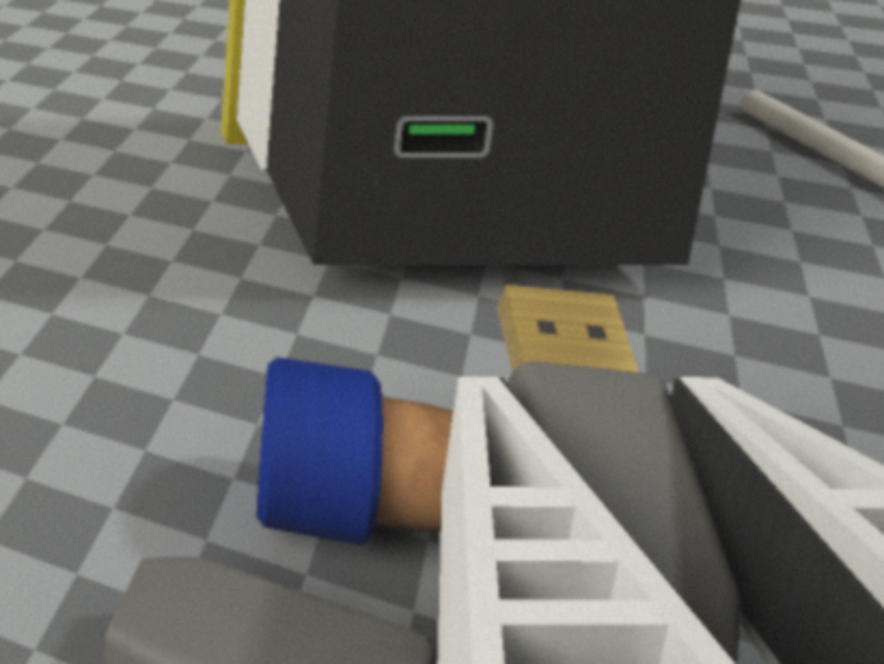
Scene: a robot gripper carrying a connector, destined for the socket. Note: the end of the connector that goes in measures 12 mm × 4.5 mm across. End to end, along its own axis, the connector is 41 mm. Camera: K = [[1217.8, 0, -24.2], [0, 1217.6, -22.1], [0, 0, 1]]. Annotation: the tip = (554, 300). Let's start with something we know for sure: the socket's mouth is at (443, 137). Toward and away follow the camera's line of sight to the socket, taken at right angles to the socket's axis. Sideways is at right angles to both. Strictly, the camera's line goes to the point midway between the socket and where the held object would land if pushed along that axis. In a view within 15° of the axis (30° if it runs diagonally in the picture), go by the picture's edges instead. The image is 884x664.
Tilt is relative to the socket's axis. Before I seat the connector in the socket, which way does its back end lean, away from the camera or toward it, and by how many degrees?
Away from the camera, by 10 degrees.
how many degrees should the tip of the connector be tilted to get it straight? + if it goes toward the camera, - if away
-10°
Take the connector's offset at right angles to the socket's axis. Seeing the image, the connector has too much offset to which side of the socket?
The left
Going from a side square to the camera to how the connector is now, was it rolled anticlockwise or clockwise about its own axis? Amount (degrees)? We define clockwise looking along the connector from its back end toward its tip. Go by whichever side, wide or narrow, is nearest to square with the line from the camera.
clockwise, 24°
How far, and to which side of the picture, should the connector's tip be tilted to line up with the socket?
19° to the left
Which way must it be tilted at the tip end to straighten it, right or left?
left
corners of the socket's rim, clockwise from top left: (402, 120), (488, 120), (483, 152), (398, 153)
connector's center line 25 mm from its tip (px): (611, 503)
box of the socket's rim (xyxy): [398, 120, 488, 153]
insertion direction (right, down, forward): [0.00, -0.30, 0.95]
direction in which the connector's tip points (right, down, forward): [0.14, -0.61, 0.78]
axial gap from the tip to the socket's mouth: 42.9 mm
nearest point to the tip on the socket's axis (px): (577, 295)
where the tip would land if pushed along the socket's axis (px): (425, 141)
